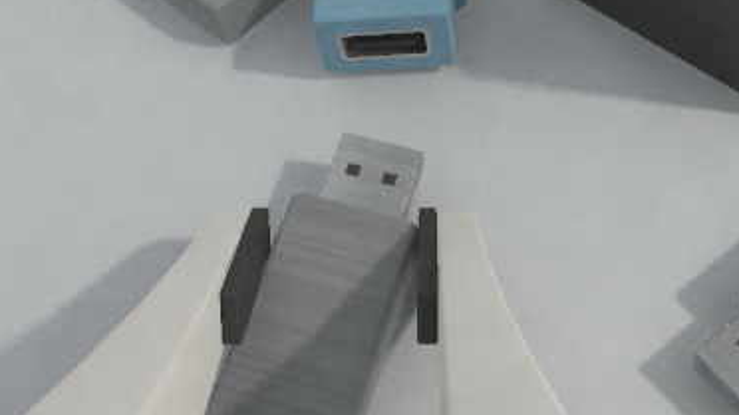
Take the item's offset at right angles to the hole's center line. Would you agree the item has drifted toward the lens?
No
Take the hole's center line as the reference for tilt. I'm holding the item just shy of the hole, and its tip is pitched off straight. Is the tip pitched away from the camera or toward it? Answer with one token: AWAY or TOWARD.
TOWARD
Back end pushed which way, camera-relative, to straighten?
Toward the camera.
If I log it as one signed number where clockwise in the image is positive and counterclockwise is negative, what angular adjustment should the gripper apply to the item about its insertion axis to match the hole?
-6.0°
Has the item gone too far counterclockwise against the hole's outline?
No
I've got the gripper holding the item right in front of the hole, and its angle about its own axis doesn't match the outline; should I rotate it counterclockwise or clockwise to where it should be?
Rotate it 6.0° counterclockwise.
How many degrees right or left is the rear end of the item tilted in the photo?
16.0° left.
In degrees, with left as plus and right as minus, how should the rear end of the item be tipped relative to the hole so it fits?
-16.0°
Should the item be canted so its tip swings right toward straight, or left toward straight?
Left
